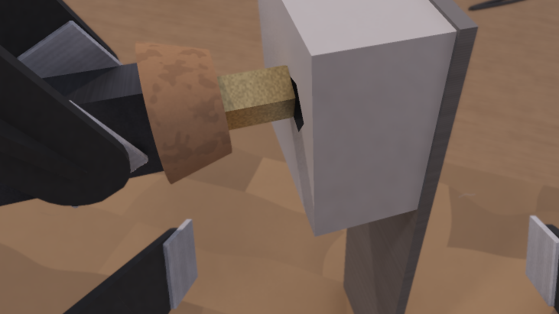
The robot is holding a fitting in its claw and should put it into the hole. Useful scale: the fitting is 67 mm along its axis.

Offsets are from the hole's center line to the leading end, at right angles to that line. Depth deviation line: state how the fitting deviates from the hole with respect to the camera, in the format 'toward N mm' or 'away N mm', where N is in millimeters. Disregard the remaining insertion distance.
away 3 mm
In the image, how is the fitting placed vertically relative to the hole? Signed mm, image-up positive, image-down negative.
+4 mm
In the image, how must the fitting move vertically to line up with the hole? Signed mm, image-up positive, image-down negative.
-4 mm
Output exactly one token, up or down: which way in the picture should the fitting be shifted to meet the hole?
down
